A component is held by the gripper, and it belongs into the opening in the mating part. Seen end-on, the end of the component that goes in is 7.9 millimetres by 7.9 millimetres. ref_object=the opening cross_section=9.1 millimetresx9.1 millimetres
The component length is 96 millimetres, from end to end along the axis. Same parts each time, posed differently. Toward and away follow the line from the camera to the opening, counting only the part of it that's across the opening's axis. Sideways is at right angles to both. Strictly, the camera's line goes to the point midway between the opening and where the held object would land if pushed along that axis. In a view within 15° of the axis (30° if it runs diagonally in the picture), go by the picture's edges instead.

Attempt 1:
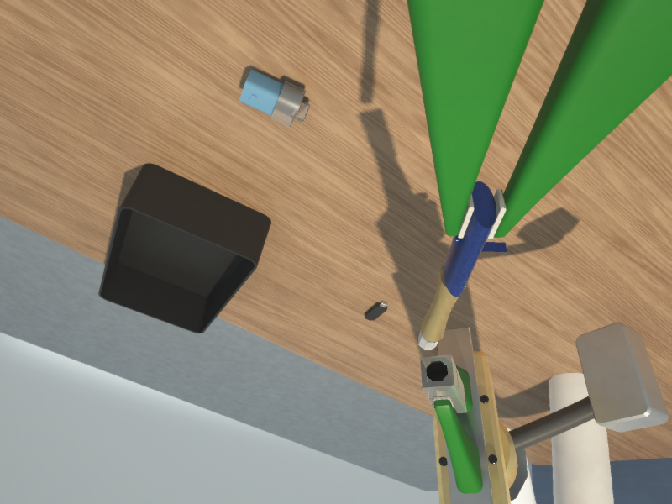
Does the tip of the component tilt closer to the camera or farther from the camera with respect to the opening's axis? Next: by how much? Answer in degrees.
7° farther

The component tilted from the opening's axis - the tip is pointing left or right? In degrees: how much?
18° left

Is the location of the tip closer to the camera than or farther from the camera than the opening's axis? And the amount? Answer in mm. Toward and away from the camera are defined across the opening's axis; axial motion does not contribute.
11.6 mm farther

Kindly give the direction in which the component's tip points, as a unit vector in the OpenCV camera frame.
[-0.01, 0.55, 0.83]

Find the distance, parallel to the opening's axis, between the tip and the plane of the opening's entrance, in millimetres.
5.5 mm

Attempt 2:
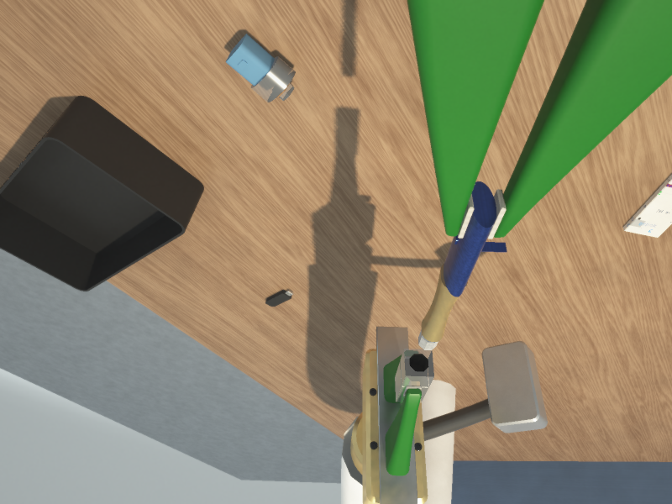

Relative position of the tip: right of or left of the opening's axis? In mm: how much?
0.0 mm

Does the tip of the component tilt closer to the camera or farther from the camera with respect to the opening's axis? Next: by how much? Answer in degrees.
0°

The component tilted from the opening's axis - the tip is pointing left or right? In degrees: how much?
0°

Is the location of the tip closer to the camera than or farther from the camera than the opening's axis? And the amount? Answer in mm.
0.0 mm

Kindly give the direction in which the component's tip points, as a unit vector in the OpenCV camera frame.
[-0.01, 0.55, 0.83]

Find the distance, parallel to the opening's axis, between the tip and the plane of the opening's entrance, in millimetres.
24.4 mm

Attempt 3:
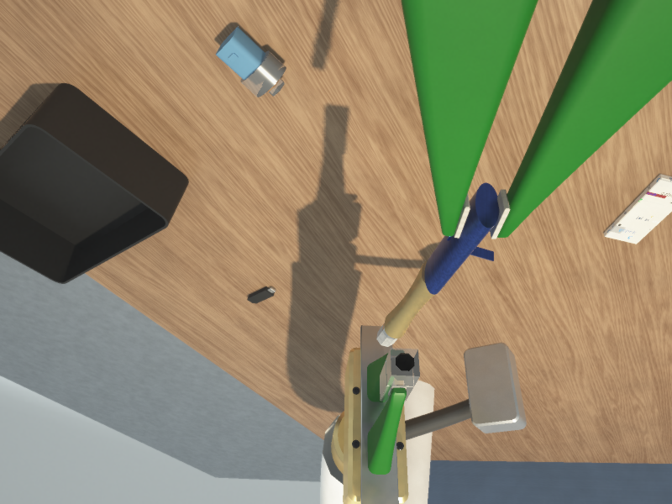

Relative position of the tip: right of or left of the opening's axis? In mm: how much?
12.3 mm left

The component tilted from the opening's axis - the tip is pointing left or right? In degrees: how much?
9° left

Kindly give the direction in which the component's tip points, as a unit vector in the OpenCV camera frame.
[-0.22, 0.53, 0.82]

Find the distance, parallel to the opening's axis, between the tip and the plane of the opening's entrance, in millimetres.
26.0 mm

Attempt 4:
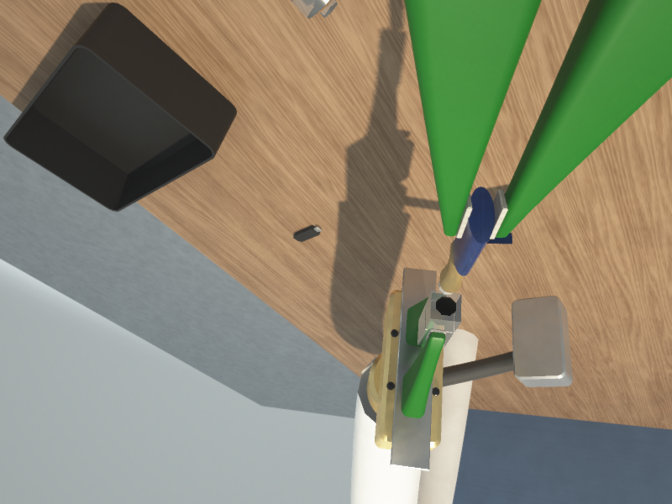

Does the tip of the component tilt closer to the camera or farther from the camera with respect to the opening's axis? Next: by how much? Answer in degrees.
13° farther

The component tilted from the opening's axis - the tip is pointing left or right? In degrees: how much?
0°

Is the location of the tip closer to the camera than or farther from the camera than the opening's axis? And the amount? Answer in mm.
8.7 mm farther

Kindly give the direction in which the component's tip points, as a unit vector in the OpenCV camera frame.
[0.12, 0.27, 0.96]

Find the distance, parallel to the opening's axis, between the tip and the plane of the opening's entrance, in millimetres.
1.0 mm

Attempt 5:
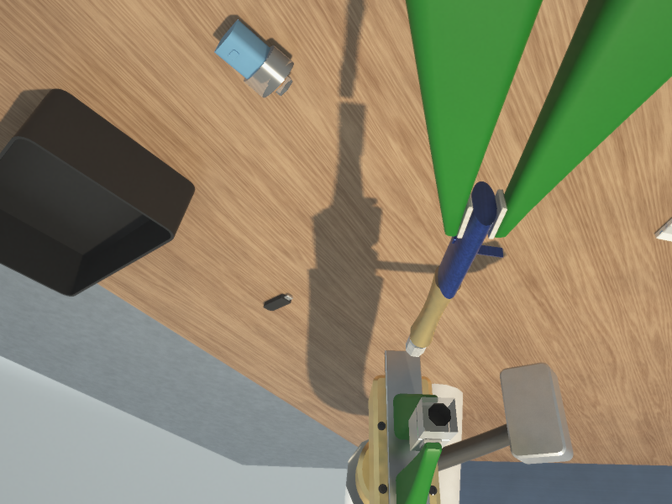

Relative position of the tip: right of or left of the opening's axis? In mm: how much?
21.6 mm left

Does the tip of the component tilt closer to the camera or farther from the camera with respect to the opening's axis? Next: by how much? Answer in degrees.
5° closer

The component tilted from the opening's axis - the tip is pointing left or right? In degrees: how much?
1° left

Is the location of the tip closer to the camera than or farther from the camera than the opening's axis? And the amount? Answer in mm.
19.6 mm farther

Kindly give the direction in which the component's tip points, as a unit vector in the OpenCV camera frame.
[-0.08, 0.58, 0.81]

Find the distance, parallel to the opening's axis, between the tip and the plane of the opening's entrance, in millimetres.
0.5 mm

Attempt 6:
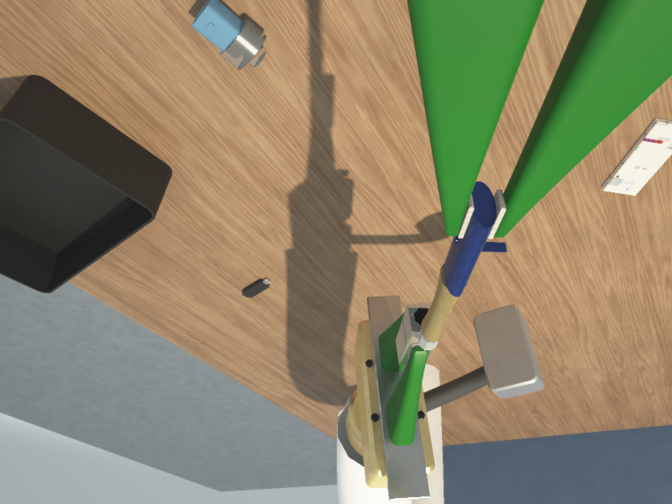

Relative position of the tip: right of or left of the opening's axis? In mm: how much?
5.4 mm right

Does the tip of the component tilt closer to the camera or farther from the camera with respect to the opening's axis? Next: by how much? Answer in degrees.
1° farther

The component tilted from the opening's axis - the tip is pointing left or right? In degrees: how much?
1° right

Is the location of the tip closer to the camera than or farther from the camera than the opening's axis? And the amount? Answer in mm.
11.4 mm closer

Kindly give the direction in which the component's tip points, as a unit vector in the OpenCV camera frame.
[-0.01, 0.55, 0.83]

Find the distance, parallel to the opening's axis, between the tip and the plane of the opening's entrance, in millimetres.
0.2 mm

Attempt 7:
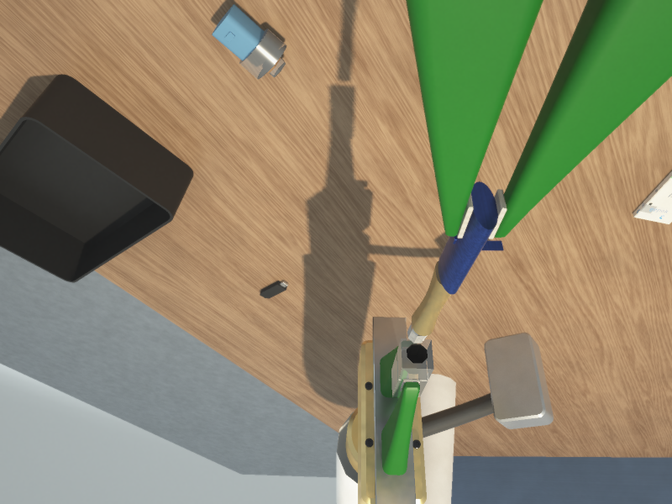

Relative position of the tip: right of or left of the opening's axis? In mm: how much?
3.1 mm left

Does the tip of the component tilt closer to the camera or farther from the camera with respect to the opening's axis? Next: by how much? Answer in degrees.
0°

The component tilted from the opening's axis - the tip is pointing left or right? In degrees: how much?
3° left

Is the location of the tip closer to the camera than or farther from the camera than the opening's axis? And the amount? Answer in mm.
6.7 mm farther

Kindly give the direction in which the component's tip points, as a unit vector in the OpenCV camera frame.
[-0.06, 0.52, 0.85]

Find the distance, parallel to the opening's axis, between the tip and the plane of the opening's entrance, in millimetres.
3.0 mm

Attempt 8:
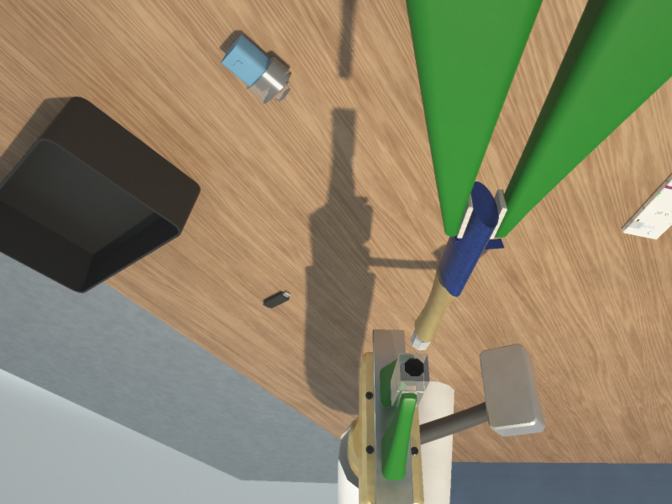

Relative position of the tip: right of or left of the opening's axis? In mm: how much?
1.6 mm left

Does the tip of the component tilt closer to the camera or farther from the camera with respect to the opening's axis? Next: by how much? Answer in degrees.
1° closer

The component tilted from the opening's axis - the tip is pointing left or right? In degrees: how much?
2° left

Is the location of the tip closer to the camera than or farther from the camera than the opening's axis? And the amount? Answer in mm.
2.3 mm farther

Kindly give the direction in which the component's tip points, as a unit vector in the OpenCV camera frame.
[-0.05, 0.55, 0.83]

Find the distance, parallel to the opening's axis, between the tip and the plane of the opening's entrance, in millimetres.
23.1 mm
